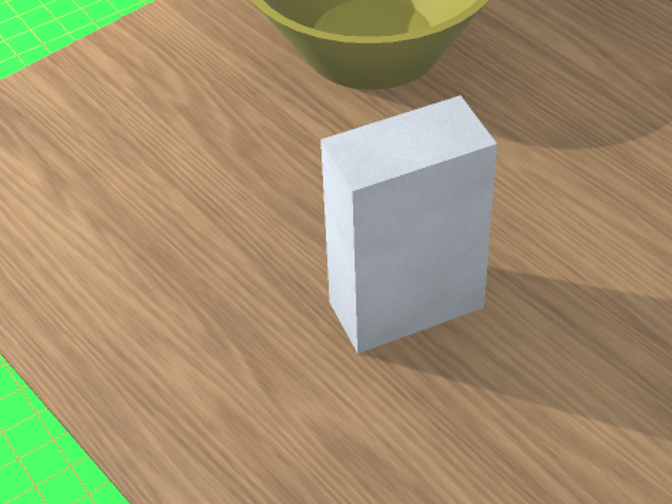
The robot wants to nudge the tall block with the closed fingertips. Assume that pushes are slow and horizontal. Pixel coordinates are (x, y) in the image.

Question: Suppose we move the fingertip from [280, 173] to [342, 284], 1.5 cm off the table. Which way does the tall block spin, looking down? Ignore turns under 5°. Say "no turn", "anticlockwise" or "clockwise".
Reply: anticlockwise
